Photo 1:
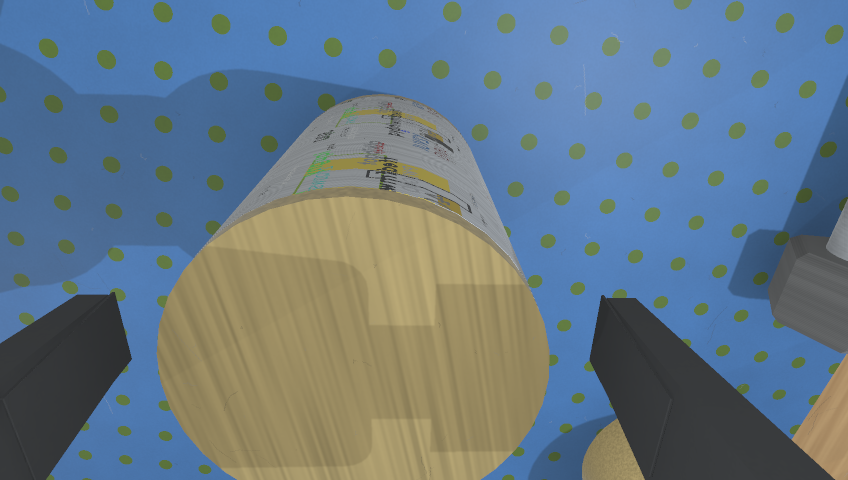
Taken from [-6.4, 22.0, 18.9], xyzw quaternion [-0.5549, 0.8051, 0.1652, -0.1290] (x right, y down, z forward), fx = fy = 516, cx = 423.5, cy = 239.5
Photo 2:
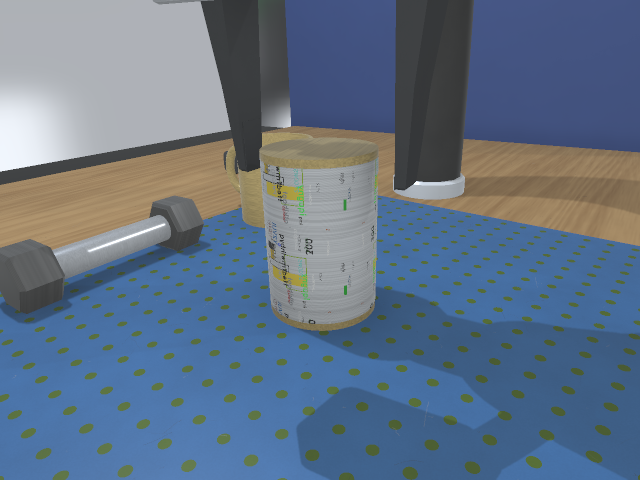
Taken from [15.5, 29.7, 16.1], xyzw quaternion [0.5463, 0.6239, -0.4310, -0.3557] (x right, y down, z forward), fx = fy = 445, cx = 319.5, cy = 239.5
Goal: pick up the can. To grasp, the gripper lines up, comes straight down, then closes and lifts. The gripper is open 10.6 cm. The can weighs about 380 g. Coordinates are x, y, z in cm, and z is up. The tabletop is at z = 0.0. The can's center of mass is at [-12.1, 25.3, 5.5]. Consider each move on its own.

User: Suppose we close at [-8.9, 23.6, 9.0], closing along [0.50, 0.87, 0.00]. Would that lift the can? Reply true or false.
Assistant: false

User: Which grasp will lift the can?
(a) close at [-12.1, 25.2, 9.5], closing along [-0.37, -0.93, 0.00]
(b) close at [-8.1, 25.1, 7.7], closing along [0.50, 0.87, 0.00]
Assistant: (a)

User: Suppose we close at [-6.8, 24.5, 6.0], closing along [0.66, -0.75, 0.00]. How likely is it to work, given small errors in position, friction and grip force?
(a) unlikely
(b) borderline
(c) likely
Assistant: a

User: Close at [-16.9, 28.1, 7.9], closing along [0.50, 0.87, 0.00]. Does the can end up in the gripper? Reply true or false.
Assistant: false

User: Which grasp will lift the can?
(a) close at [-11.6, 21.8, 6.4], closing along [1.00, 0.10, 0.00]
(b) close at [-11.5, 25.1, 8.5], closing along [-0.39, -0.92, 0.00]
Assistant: (b)

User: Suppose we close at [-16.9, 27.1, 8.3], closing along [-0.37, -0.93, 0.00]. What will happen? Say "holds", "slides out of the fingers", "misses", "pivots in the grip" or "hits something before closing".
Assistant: misses

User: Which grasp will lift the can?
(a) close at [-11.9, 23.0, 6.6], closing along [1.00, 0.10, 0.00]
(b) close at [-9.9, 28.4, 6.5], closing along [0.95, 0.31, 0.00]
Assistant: (a)

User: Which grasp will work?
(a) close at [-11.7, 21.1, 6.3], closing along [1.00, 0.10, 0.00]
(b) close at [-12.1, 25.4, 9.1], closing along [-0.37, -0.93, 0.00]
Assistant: (b)
